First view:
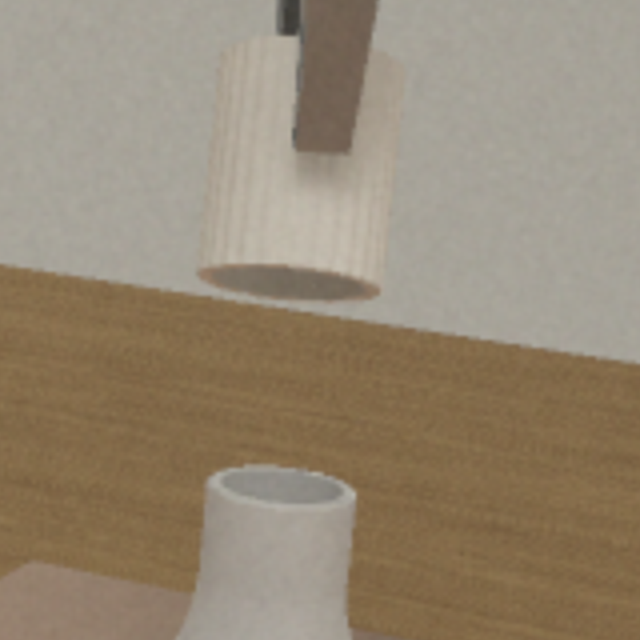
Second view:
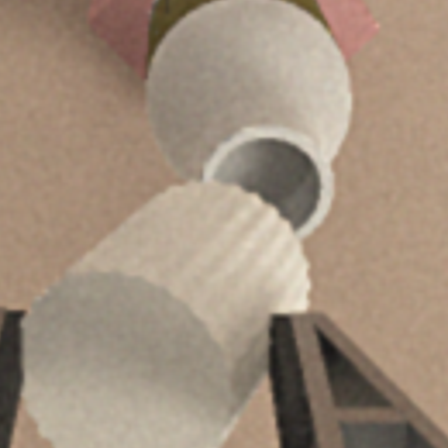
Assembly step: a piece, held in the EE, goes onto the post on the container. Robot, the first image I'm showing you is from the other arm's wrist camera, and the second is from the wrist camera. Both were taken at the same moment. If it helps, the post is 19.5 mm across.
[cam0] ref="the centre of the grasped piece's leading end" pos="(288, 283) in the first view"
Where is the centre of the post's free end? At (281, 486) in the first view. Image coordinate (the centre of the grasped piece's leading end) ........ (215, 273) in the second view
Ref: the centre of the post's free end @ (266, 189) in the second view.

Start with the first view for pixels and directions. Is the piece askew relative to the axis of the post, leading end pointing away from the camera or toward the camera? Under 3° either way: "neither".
toward

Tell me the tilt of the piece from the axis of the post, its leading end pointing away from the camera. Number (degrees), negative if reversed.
-22

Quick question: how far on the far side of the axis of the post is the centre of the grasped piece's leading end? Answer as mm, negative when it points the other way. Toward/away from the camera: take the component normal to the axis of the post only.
+8.1

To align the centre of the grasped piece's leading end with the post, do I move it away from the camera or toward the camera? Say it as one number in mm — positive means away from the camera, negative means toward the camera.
-8.1

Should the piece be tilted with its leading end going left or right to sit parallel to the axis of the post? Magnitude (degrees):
right, 1°
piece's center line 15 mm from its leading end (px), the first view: (301, 171)
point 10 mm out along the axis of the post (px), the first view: (289, 411)
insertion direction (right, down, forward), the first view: [-0.06, 0.96, 0.29]
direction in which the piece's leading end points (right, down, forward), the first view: [-0.12, 0.99, -0.08]
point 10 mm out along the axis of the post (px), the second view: (271, 218)
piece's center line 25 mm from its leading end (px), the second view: (137, 361)
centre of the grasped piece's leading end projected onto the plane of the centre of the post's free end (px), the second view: (208, 193)
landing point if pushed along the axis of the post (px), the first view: (270, 468)

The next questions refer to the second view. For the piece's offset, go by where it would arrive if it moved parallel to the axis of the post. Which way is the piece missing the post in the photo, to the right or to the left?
It's missing it to the left.

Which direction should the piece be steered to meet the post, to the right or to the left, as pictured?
It should be steered to the right.
